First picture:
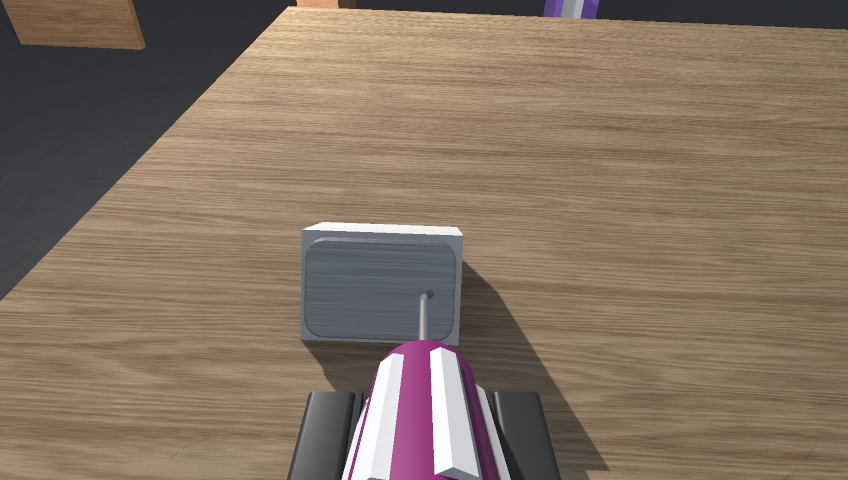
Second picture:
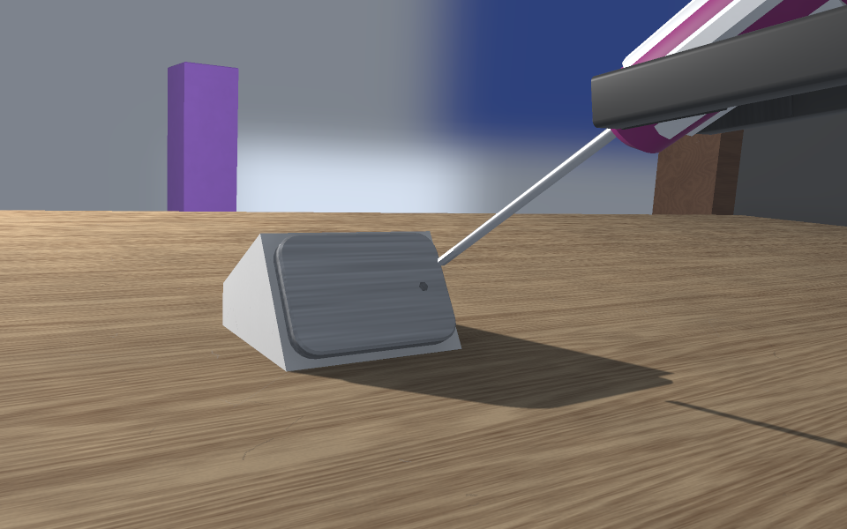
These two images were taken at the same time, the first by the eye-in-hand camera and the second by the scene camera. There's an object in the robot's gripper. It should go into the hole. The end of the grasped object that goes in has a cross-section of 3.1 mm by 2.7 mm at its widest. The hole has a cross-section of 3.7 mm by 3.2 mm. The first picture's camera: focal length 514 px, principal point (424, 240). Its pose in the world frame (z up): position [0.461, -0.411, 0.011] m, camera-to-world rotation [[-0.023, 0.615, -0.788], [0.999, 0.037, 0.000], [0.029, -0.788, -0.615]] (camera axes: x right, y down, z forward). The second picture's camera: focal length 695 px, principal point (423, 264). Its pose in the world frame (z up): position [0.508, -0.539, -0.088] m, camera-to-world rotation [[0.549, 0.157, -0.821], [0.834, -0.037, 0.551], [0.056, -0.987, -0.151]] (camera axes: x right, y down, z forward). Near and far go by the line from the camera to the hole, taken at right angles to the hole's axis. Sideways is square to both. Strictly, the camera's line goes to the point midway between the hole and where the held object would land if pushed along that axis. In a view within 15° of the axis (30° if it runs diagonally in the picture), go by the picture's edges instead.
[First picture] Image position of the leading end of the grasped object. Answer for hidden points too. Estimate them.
(424, 297)
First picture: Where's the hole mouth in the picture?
(429, 294)
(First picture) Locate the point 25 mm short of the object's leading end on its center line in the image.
(424, 314)
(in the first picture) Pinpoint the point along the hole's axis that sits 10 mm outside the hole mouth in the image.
(429, 299)
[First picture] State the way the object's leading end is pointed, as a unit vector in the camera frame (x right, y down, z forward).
[0.00, -0.10, 0.99]
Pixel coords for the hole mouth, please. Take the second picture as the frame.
(423, 286)
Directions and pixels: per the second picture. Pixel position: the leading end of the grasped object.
(441, 262)
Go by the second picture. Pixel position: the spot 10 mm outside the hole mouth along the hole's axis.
(438, 275)
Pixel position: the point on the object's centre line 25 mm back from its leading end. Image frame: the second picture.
(484, 229)
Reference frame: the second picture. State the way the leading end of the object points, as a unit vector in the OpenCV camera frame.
[-0.50, 0.39, 0.77]
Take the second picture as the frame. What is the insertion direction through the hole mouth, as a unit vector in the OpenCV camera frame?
[-0.50, 0.39, 0.78]
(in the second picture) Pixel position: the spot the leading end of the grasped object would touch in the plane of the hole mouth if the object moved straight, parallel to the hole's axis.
(416, 280)
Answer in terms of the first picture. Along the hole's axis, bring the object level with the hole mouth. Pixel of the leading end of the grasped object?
(424, 288)
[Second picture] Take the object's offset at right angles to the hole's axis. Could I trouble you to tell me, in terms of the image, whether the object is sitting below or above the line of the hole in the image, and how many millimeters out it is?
Above, 3 mm
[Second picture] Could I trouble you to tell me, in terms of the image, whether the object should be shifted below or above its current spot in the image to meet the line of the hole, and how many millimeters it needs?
Below, 3 mm
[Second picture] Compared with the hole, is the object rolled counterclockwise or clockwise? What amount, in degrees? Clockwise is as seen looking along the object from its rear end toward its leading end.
Can't tell exactly from this view: somewhere between 24° clockwise and 7° counterclockwise. I'd look again from closer, or from another side.
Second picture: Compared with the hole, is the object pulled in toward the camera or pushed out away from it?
Pulled in
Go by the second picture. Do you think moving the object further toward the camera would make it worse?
Yes
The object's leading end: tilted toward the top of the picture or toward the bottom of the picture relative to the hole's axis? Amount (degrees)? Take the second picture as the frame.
0°
